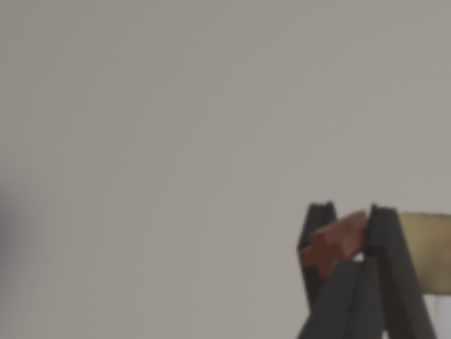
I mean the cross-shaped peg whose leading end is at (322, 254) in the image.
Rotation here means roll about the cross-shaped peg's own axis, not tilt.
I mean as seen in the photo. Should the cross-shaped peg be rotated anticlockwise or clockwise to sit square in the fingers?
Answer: Clockwise

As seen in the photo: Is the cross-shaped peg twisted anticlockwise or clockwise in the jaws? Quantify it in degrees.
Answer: Anticlockwise, 16°

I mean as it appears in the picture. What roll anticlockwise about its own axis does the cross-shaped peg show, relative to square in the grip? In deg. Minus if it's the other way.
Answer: 16

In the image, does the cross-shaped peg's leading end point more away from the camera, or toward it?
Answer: Toward

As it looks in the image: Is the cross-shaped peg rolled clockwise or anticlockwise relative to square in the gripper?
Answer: Anticlockwise
